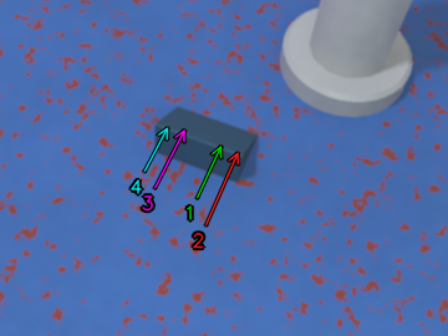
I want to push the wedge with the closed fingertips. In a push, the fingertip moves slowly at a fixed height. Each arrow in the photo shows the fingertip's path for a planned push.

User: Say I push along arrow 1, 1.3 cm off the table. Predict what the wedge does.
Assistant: It slides, and turns counterclockwise by about 25° (seen from above).
